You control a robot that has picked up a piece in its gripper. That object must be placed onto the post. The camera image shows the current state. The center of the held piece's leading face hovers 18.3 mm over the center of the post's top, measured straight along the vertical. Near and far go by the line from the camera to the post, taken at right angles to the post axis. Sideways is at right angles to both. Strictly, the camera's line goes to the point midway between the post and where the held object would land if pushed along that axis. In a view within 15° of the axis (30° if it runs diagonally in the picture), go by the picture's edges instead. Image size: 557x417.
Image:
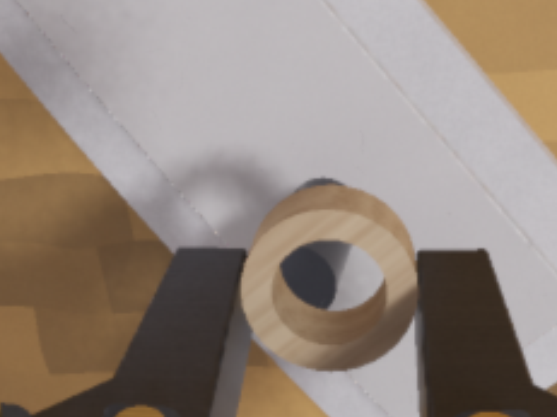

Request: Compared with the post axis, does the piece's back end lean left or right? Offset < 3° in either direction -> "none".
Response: Right
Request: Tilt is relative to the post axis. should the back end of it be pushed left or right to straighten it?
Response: left
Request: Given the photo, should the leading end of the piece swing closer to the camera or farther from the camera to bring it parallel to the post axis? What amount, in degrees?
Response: 7.4° closer
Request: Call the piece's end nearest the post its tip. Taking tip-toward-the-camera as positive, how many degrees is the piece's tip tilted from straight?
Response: -7.4 degrees
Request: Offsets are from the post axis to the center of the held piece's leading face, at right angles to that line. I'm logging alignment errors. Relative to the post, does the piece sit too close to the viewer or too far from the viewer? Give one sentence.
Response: It sits too close to the viewer.
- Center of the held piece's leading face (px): (332, 262)
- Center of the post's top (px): (294, 283)
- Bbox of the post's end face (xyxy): [252, 244, 336, 320]
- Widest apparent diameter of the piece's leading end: 164 px
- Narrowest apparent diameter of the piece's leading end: 150 px
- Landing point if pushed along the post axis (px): (354, 204)
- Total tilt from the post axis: 8.7°
